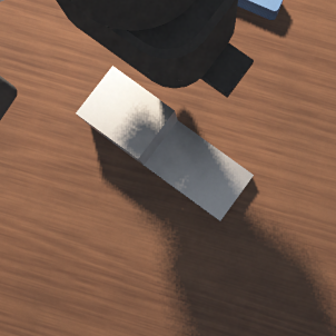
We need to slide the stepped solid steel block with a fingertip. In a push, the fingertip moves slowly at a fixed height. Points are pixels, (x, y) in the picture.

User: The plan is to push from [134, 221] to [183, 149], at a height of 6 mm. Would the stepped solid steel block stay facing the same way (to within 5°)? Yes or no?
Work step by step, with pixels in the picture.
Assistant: In the picture, it goes mostly up.
The center of mass is at [148, 132].
The push's line passes right of the center of mass.
Pushing up, right of the center of mass, turns it counterclockwise.
Answer: No
